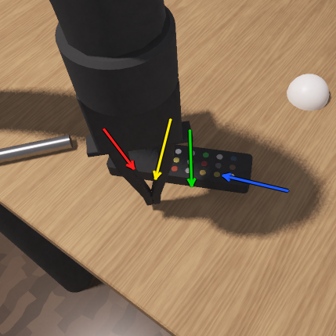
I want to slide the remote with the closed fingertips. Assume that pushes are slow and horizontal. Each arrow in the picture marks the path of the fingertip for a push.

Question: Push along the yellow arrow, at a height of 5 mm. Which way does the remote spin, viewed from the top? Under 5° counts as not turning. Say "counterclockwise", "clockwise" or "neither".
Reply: counterclockwise
